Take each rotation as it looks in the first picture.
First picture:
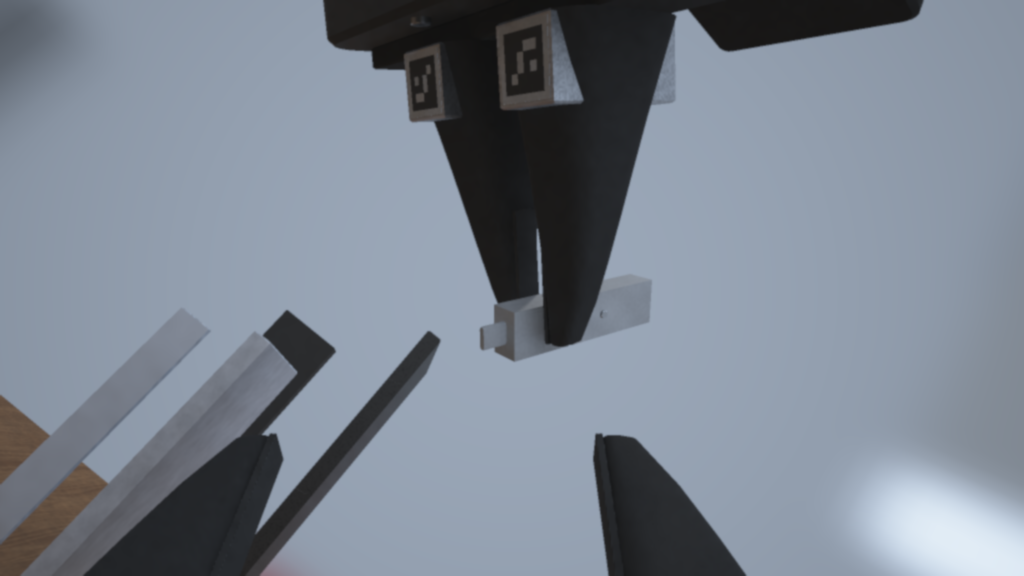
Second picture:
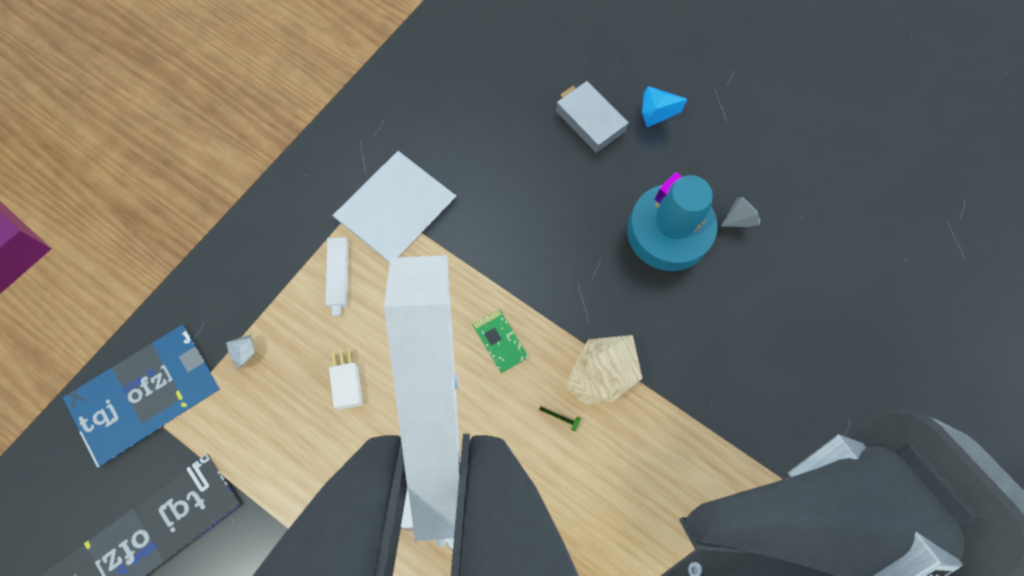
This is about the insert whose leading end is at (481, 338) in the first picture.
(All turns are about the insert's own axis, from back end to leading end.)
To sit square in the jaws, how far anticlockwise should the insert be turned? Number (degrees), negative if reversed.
5

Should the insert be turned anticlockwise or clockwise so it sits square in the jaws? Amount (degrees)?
5° anticlockwise
